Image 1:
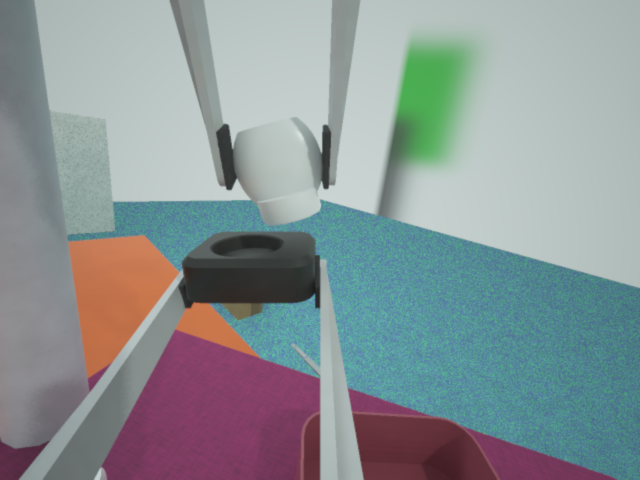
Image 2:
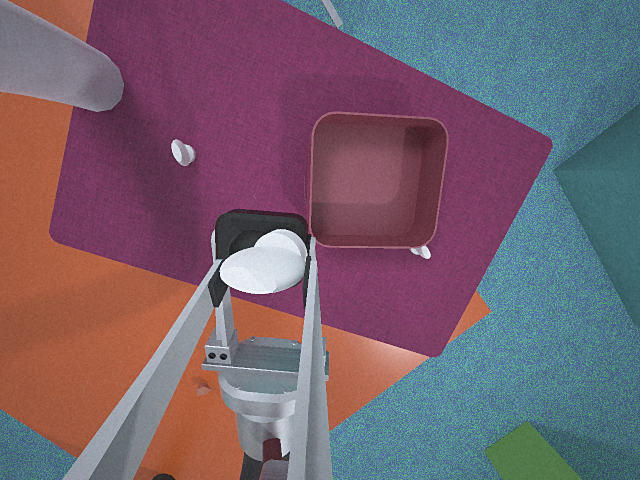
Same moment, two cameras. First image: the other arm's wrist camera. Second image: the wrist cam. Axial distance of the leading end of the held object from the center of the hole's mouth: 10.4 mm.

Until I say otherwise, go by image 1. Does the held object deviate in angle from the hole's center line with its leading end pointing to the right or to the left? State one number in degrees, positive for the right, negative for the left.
+14
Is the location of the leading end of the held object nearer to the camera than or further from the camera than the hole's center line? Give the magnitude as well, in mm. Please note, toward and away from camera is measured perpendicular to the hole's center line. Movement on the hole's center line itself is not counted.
further, 2.8 mm
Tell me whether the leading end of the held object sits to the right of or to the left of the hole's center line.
right
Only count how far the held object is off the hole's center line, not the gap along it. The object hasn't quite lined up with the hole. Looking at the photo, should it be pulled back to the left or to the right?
It should be pulled back to the left.
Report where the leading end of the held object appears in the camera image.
(292, 215)
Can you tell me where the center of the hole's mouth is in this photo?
(248, 244)
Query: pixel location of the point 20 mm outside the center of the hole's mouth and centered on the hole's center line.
(243, 193)
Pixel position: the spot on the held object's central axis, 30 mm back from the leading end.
(271, 139)
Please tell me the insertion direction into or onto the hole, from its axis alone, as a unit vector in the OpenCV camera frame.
[0.00, 0.95, 0.30]
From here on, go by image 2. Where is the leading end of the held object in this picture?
(284, 253)
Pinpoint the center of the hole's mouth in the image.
(254, 255)
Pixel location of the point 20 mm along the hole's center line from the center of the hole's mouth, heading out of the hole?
(242, 268)
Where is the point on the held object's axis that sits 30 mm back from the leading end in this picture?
(254, 275)
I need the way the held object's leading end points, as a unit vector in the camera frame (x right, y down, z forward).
[0.27, -0.25, 0.93]
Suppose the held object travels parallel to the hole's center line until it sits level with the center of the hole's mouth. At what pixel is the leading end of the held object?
(287, 247)
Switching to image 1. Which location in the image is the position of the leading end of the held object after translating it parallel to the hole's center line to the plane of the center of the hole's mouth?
(293, 239)
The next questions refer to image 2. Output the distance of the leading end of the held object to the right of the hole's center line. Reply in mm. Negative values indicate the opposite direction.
+18.0
